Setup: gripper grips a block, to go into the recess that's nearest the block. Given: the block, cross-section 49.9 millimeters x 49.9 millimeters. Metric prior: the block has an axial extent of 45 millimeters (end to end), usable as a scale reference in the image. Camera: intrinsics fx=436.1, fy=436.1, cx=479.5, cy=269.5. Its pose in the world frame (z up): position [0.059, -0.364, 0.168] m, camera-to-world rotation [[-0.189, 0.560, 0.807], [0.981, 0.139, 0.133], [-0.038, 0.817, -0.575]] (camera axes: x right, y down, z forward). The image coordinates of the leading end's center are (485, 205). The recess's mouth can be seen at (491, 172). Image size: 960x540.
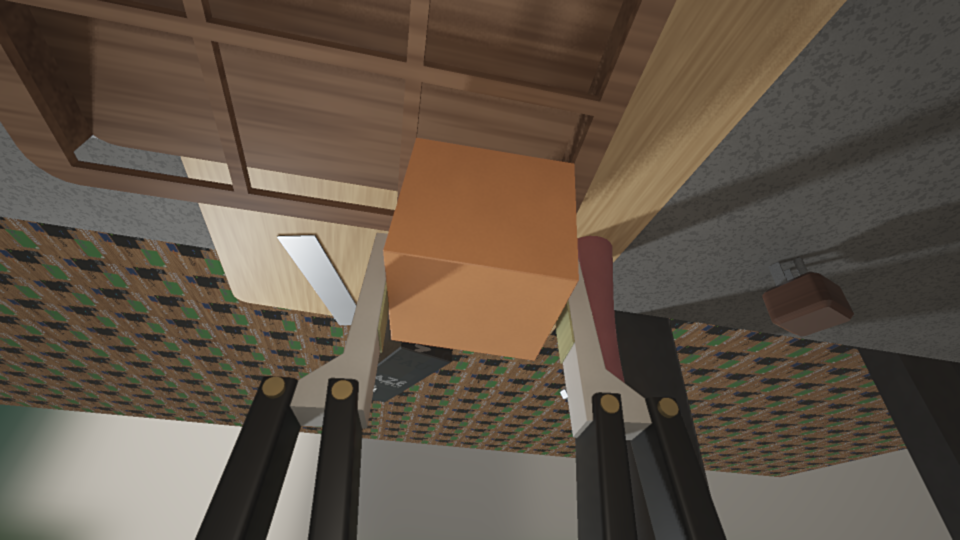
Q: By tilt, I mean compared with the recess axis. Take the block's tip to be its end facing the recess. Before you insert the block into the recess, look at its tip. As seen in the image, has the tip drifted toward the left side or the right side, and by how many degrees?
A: The right side, 5 degrees

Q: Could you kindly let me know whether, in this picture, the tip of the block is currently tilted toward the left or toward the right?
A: The tip is tilted toward the right.

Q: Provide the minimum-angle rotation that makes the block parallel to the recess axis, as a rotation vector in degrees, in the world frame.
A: [-4, -7, 0]

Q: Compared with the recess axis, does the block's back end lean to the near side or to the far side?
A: far side

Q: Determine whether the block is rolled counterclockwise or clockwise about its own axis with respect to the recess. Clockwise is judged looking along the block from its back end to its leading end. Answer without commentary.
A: counterclockwise

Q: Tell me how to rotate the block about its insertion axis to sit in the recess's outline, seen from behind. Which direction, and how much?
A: Clockwise, 4 degrees

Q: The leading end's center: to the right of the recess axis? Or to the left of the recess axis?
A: left

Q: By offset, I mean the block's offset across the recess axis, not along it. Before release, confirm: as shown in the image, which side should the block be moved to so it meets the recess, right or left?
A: Right

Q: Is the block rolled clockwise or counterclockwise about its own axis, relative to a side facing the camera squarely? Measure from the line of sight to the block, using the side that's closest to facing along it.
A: clockwise

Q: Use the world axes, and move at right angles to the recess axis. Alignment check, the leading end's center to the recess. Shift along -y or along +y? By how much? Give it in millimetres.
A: +y, 0.3 mm

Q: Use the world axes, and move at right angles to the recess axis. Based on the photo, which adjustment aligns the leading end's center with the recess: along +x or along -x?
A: -x

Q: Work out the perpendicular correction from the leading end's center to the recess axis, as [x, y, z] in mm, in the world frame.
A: [-9.1, 0.3, -1.2]

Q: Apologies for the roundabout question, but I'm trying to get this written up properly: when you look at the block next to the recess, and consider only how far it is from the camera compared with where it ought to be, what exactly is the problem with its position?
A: It's too far from the camera
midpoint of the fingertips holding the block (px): (476, 254)
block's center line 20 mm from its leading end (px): (479, 249)
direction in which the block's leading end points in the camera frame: [0.10, -0.80, 0.59]
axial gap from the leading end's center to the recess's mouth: 7.3 mm
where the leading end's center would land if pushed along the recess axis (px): (485, 193)
